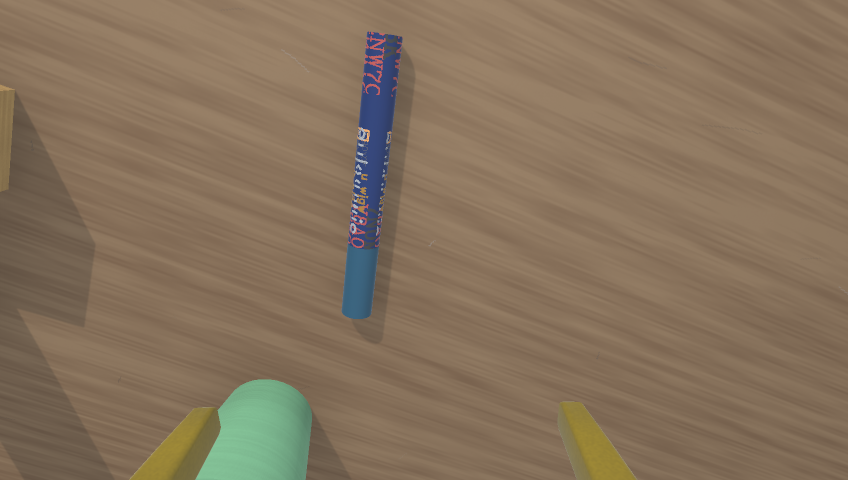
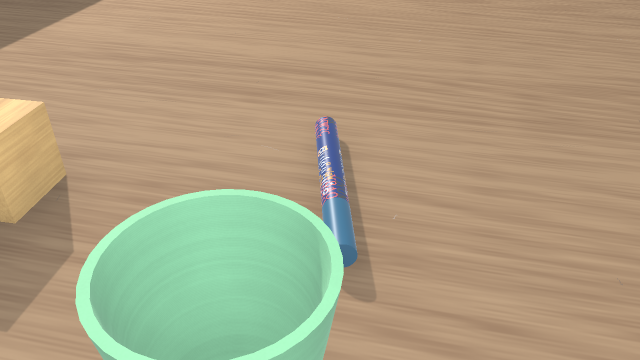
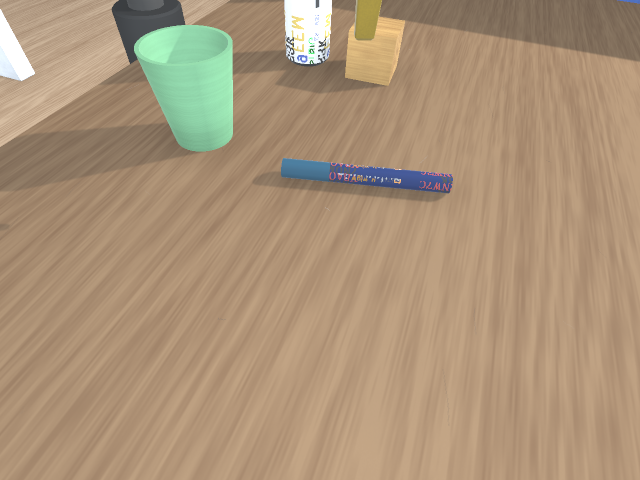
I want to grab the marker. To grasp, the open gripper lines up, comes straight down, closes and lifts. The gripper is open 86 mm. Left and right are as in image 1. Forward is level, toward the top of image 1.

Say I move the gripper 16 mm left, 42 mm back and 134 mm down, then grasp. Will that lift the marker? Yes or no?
Yes

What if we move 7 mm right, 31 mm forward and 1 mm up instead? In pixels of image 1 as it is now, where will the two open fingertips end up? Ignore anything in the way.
[228, 313] and [602, 307]

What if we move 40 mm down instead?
[266, 334] and [526, 330]
